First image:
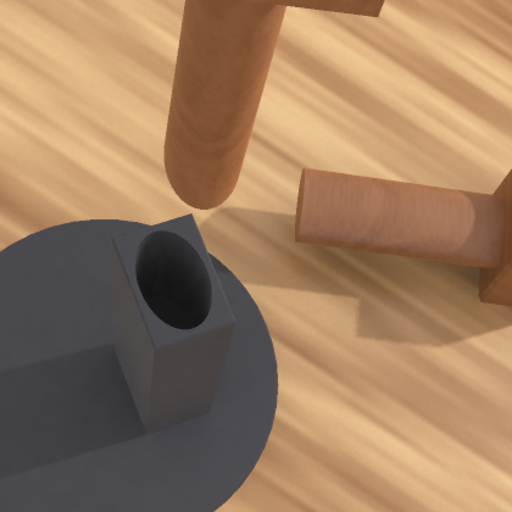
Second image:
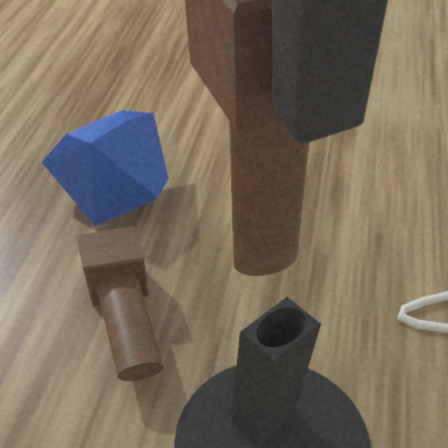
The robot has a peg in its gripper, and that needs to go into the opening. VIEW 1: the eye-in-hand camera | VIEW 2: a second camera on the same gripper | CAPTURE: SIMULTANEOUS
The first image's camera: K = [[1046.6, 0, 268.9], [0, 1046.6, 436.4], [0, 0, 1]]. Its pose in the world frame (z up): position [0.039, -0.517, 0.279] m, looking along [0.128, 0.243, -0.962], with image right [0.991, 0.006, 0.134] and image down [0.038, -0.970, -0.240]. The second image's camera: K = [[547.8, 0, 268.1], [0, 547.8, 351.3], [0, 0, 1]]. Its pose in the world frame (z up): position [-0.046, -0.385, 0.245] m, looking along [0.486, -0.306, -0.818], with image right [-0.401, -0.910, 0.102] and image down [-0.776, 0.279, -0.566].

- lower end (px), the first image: (202, 155)
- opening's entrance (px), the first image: (173, 279)
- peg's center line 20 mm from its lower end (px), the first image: (220, 72)
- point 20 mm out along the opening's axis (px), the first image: (179, 231)
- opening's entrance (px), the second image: (281, 326)
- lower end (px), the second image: (265, 258)
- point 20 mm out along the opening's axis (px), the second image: (289, 285)
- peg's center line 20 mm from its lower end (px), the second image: (268, 200)
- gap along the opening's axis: 3.09 cm
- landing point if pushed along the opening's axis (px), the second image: (256, 326)
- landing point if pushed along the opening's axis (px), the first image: (190, 241)
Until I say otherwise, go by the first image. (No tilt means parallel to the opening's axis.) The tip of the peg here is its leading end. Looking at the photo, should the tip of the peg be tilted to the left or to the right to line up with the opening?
To the right.
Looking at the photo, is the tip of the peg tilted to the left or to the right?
To the left.
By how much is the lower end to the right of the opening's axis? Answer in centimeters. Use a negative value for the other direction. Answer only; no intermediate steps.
0.20
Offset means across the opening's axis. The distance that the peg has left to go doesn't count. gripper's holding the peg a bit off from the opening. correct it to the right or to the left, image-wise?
to the left
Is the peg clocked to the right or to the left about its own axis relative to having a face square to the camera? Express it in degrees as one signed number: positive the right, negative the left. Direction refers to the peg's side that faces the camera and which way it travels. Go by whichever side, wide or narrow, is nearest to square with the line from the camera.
9
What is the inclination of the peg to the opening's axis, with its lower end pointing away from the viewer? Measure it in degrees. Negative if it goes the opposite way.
-4
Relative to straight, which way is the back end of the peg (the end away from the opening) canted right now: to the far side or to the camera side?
Far side
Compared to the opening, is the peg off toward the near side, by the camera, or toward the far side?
Toward the far side, 7.8 mm.
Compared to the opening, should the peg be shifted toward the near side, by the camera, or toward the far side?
Toward the near side, 7.8 mm.
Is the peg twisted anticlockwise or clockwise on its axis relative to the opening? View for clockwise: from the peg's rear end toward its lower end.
clockwise
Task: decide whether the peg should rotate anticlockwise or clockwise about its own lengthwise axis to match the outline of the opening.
anticlockwise
